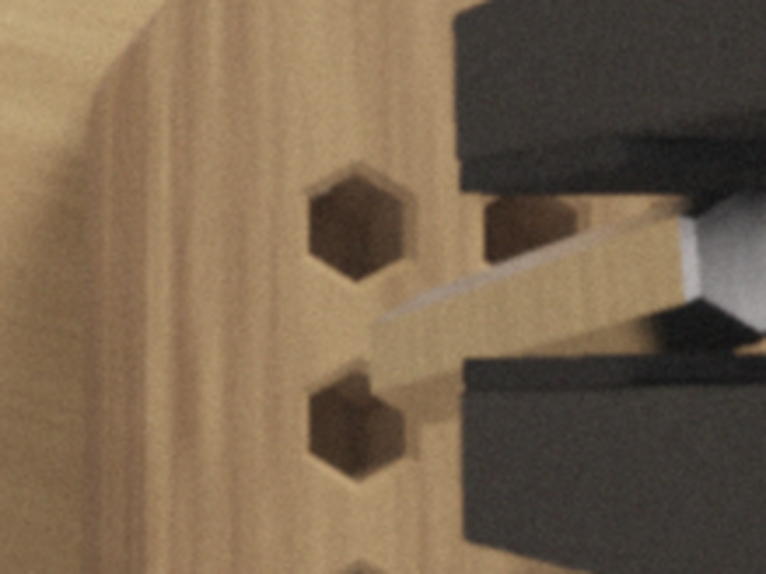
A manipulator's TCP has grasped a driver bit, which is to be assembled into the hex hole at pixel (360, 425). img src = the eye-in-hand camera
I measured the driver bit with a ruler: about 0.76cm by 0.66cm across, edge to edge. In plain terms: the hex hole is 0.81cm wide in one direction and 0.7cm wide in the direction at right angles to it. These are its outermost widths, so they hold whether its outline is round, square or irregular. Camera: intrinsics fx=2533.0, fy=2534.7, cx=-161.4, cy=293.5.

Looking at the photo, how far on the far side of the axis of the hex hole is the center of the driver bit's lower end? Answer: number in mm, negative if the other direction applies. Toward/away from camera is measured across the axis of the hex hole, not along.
-6.1

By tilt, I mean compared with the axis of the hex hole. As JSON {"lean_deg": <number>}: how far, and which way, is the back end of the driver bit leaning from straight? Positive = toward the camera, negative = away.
{"lean_deg": -5}

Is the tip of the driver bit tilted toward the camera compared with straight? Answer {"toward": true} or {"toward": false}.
{"toward": true}

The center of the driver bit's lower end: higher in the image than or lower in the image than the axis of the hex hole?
Higher

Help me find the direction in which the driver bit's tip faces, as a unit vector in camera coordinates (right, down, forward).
[-0.20, 0.15, 0.97]

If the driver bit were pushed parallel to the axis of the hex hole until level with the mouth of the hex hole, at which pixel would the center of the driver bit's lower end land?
(267, 419)

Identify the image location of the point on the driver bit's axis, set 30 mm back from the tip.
(697, 275)

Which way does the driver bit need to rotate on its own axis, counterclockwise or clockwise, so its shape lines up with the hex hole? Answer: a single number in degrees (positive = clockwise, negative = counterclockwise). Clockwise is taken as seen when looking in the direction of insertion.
3

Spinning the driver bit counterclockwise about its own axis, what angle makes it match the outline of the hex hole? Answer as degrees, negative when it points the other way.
-3

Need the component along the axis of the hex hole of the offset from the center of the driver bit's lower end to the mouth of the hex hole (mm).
32.4 mm
